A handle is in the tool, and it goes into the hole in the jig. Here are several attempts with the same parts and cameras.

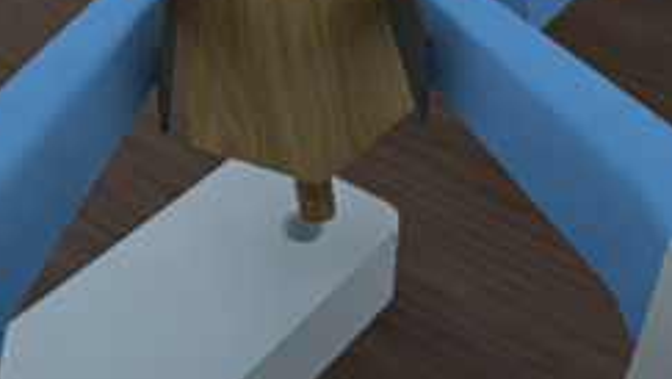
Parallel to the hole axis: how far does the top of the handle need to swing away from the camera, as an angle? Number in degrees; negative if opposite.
-9
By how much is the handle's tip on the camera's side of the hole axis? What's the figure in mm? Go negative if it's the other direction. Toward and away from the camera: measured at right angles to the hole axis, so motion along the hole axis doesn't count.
+3
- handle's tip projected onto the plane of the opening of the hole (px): (318, 237)
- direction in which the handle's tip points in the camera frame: [0.12, 0.94, 0.32]

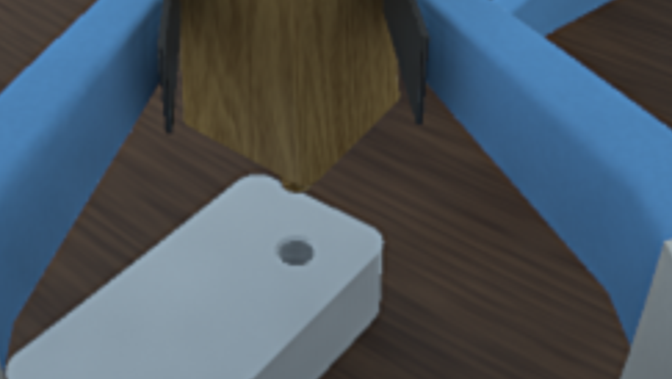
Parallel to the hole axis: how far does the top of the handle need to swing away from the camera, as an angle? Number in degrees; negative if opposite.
+5
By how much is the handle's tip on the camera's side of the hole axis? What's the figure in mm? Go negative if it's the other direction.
+1
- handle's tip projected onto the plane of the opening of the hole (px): (299, 255)
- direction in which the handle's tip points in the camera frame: [0.02, 0.84, 0.54]

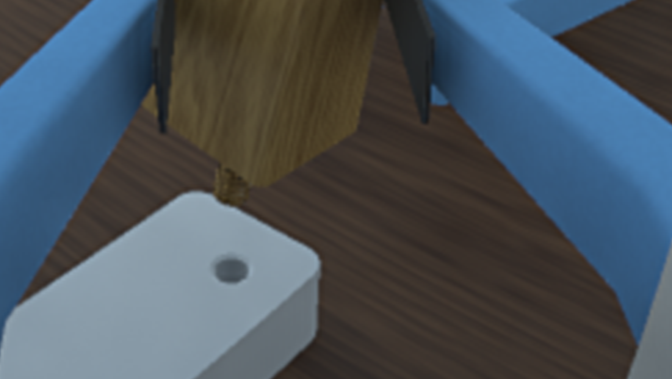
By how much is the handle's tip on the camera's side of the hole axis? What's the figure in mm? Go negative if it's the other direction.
+4
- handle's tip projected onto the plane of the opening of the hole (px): (231, 282)
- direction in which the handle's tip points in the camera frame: [-0.24, 0.88, 0.41]

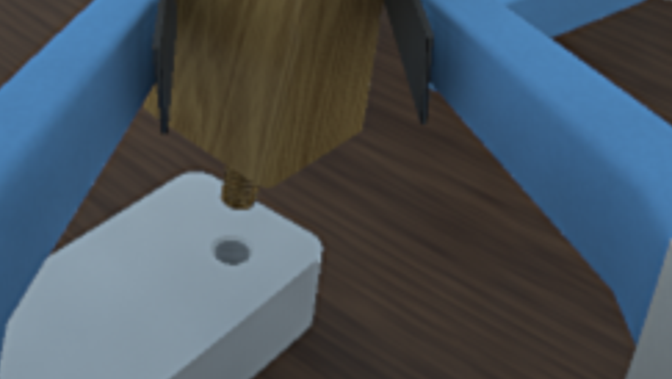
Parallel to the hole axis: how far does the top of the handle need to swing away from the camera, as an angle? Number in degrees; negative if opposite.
-1
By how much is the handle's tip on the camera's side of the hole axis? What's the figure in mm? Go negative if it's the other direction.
+4
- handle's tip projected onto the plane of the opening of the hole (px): (233, 264)
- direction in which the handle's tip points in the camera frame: [-0.21, 0.89, 0.40]

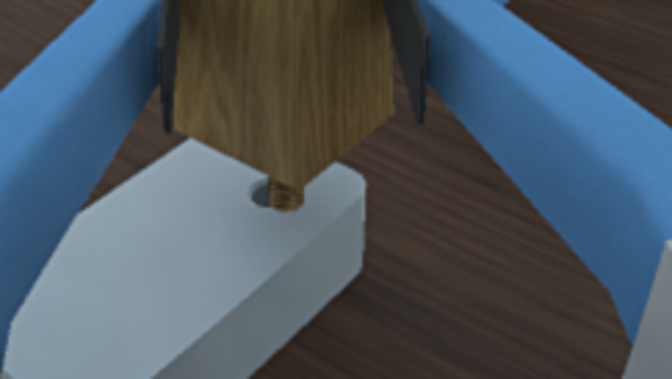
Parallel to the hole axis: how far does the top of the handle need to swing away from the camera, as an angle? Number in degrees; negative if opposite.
-1
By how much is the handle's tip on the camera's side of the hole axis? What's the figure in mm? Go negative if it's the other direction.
+3
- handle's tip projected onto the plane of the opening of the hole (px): (286, 202)
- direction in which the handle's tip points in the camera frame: [-0.01, 0.91, 0.42]

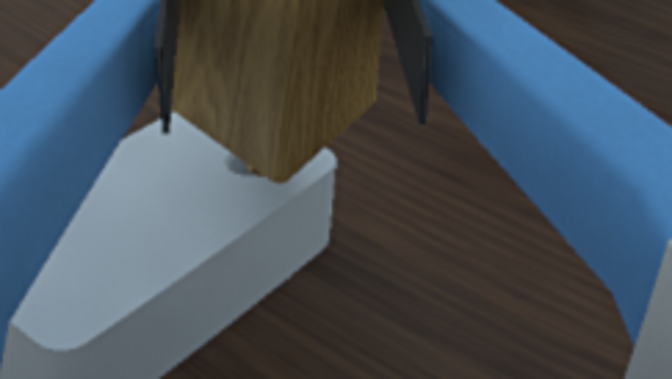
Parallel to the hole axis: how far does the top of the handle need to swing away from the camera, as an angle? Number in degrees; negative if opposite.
+15
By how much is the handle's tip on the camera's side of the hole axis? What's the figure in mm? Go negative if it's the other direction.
+4
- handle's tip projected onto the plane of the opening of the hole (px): (262, 175)
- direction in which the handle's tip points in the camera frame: [-0.12, 0.78, 0.61]

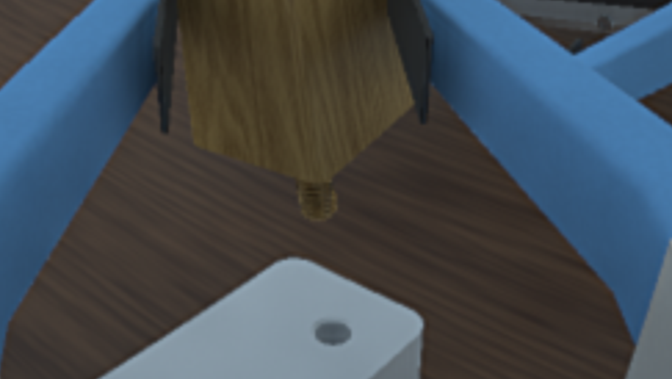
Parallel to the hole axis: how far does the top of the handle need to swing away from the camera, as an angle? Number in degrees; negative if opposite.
+2
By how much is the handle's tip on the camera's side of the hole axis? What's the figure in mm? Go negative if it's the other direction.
0
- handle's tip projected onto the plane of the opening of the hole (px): (318, 331)
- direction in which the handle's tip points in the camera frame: [0.13, 0.93, 0.35]

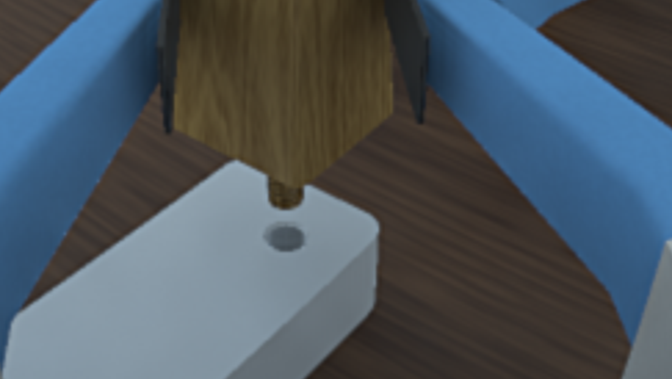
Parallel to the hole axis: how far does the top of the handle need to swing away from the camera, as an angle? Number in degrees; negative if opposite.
0
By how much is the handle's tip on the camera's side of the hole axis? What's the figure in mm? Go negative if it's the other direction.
0
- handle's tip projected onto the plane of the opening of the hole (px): (286, 235)
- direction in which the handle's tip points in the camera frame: [-0.01, 0.90, 0.44]
